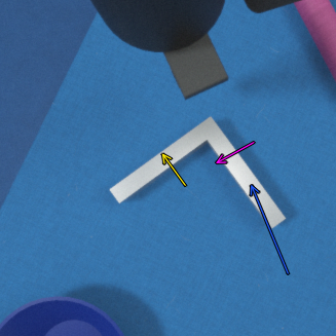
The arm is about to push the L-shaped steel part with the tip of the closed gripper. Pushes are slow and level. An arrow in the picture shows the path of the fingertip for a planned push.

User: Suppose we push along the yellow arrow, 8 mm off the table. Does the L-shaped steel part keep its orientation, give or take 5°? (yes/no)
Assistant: no
